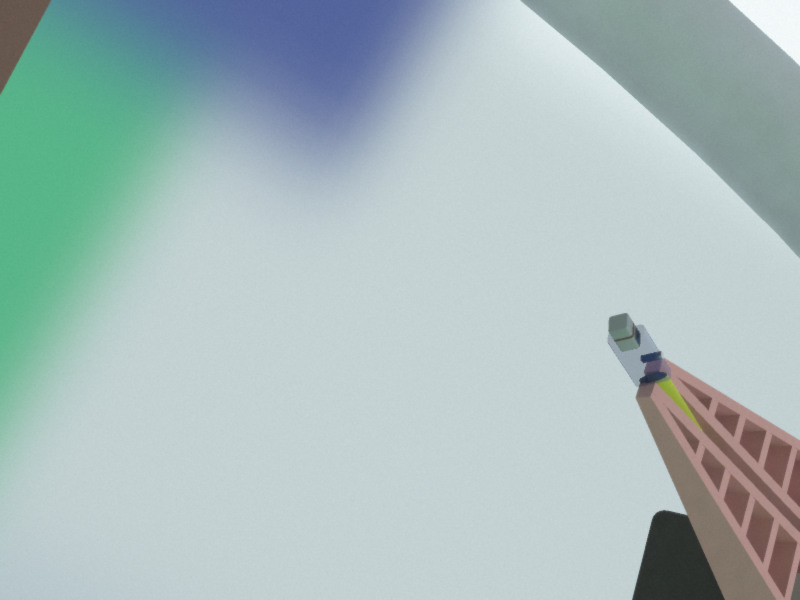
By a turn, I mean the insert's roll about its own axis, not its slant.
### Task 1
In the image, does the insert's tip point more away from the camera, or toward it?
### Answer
toward

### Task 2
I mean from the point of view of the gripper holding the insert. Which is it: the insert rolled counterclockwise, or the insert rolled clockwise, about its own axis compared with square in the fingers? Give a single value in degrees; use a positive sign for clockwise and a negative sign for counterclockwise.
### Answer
15

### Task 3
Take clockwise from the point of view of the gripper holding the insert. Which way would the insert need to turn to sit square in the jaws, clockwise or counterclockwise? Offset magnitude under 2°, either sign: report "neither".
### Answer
counterclockwise
